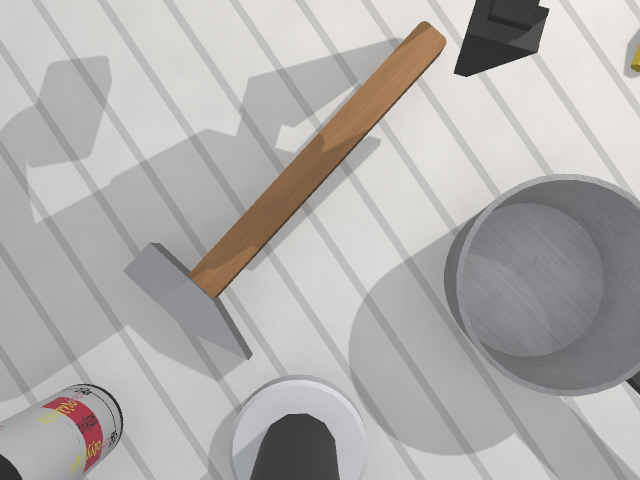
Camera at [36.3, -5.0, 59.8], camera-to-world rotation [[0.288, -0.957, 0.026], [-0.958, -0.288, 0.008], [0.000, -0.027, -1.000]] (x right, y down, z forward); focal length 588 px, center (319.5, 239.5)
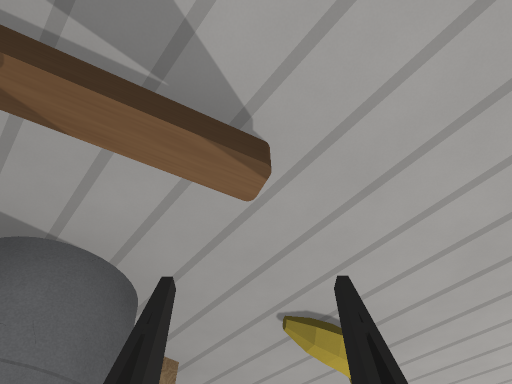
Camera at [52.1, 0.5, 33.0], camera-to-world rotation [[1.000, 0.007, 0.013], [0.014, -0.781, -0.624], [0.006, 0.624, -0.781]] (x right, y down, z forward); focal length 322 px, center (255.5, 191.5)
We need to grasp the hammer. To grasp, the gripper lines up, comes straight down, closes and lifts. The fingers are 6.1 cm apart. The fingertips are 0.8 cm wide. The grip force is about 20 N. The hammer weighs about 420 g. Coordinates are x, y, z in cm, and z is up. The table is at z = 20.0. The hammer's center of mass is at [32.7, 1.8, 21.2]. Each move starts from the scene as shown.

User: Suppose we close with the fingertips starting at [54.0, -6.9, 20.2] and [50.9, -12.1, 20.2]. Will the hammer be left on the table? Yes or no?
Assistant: Yes

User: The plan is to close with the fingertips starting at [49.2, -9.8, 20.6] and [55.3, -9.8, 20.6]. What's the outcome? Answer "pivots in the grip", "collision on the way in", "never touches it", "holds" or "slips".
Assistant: never touches it
